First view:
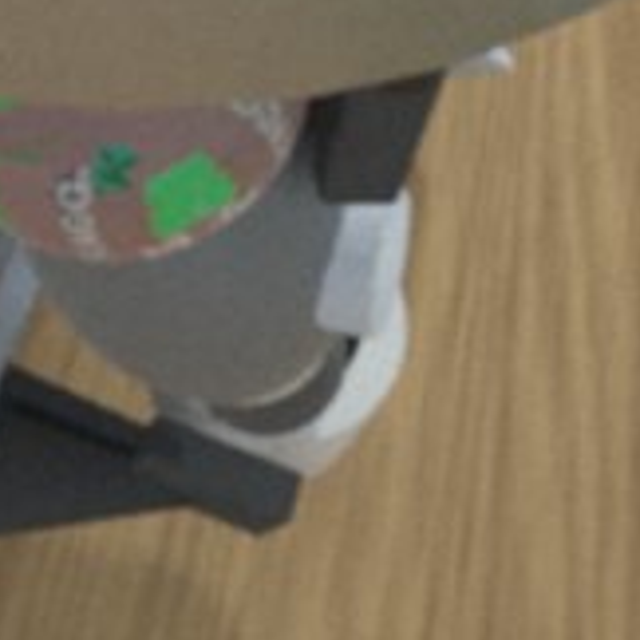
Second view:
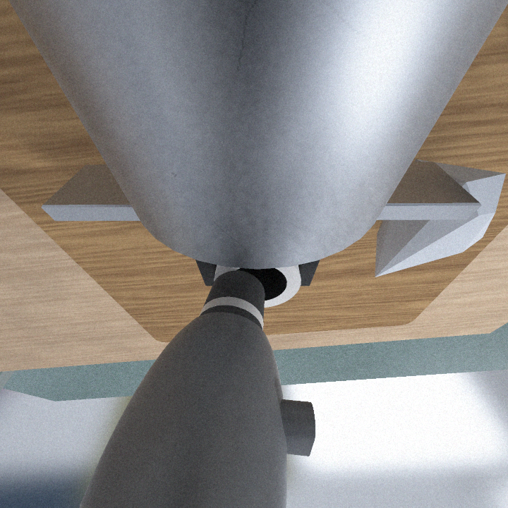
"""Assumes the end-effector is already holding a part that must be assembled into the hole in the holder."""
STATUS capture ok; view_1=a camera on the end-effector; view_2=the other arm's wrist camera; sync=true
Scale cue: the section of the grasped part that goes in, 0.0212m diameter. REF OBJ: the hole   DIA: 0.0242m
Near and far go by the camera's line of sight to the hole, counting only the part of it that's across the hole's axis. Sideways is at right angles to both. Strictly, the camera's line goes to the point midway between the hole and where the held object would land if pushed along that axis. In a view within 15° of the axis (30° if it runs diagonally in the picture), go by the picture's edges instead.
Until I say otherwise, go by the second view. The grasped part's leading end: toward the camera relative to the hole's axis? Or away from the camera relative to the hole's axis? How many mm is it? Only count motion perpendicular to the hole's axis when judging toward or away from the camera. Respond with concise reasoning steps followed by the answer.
The second view: leading end at (238, 291), hole at (257, 284)
The first view: leading end at (269, 357), hole at (277, 311)
Let g be the gap along the axis, d the offset away from the second view's camera, and s the offset to the right in the second view
s ≈ -7.5 mm
In the second view it looks 2.7 mm out along the axis: 0.79 g + 0.61 d + 0.03 s = 2.7
In the first view it looks 0.9 mm across the axis (right is positive): 1.0 d + 0.02 s = 0.9
Solving: g = 2.9 mm, d = 1.0 mm
=> 1.0 mm away

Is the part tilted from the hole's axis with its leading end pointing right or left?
right

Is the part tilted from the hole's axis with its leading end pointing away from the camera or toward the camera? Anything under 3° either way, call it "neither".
away
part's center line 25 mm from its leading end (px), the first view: (232, 289)
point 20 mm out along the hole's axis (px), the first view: (296, 257)
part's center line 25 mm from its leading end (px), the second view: (225, 345)
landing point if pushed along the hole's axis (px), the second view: (239, 285)
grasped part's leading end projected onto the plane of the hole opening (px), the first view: (266, 364)
